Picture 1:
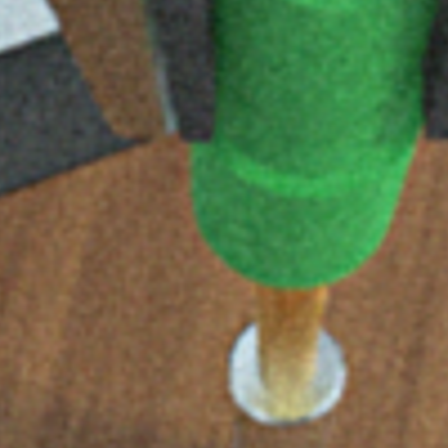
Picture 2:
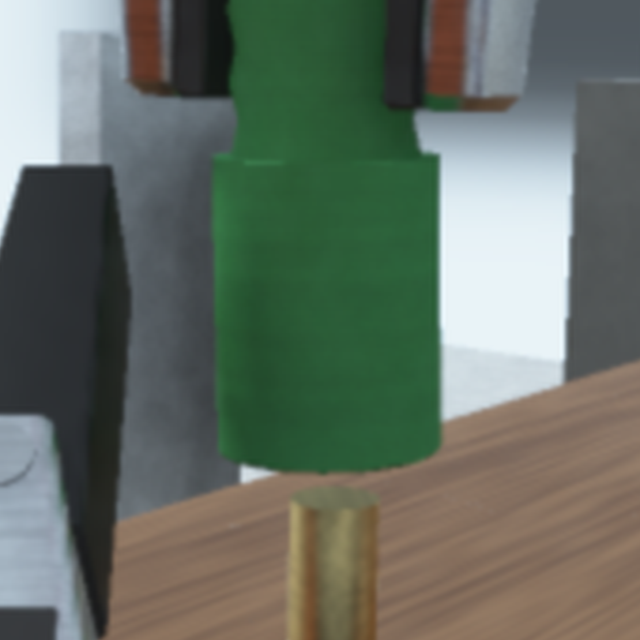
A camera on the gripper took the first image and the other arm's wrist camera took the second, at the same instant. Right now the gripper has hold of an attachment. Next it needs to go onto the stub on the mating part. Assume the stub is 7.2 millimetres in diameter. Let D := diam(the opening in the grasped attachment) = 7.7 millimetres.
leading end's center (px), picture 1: (292, 193)
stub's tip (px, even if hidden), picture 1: (292, 224)
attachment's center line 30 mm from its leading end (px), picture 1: (315, 43)
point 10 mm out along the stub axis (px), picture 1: (294, 185)
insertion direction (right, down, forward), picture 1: [0.00, 0.43, 0.90]
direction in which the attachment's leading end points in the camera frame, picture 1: [-0.04, 0.43, 0.90]
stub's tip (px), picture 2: (335, 497)
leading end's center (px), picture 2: (330, 448)
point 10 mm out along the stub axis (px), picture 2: (338, 375)
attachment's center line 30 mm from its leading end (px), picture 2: (325, 66)
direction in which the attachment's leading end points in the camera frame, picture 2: [0.00, 0.99, 0.15]
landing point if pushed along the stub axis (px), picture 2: (329, 501)
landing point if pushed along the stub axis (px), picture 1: (291, 210)
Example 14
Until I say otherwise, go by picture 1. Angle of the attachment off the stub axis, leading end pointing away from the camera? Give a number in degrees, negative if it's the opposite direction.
0
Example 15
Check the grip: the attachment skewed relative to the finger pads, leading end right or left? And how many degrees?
left, 2°
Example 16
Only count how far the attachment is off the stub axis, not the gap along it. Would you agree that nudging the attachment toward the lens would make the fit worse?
No
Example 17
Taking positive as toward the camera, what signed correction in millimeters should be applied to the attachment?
+1 mm
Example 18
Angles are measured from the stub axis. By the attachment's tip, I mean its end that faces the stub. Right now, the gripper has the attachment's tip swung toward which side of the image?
Left
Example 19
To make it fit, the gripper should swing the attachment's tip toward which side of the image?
Right
